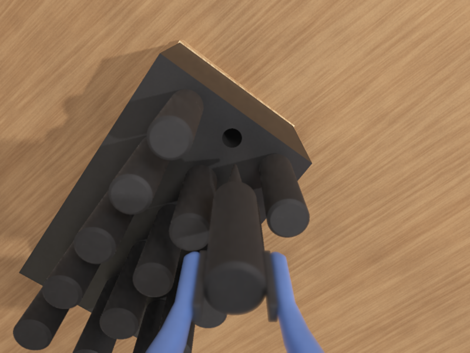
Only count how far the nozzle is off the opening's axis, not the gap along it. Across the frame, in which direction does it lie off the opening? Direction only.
right
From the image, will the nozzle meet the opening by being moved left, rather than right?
Yes
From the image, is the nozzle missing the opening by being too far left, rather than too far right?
No
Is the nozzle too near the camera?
No
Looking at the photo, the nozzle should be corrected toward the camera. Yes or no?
Yes
